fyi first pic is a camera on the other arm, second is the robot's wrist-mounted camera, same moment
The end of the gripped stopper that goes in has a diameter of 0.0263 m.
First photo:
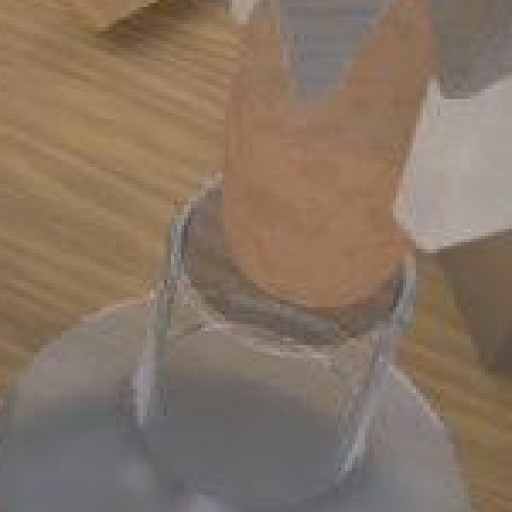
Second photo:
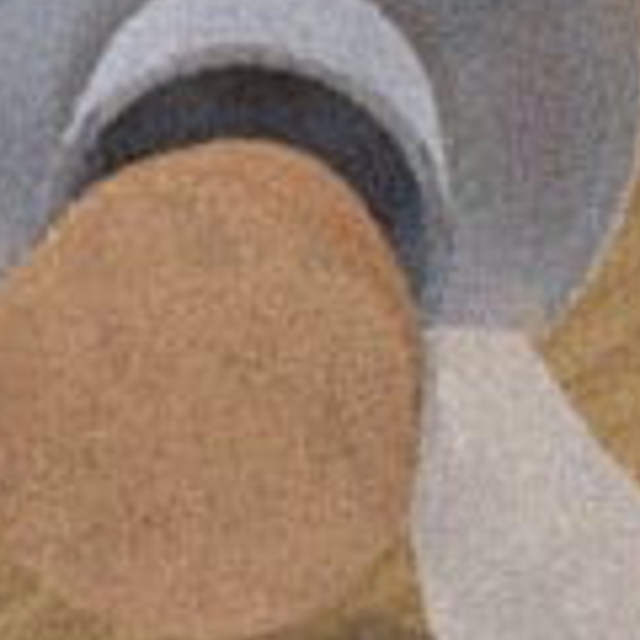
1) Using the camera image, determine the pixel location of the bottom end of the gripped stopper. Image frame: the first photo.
(308, 236)
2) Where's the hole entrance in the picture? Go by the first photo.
(292, 255)
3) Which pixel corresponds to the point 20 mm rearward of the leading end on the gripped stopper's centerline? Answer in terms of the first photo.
(349, 125)
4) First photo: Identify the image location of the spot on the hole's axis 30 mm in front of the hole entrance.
(344, 72)
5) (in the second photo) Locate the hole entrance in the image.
(244, 244)
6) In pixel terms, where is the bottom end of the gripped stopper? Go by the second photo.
(244, 278)
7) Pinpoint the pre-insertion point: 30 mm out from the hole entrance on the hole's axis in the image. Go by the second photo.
(224, 384)
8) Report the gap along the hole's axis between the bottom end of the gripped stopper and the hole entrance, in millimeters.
3
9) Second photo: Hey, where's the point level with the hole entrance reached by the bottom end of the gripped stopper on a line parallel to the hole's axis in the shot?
(245, 267)
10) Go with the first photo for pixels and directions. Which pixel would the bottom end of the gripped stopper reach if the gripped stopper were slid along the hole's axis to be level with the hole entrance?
(303, 250)
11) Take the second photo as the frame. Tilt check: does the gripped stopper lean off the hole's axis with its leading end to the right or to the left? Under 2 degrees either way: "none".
right
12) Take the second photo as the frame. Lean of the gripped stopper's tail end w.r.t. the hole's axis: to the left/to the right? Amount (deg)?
4 degrees left
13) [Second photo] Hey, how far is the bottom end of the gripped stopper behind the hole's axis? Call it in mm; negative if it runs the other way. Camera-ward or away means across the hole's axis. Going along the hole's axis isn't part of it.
2
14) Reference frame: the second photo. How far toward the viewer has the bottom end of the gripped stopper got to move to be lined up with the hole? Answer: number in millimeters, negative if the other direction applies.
2
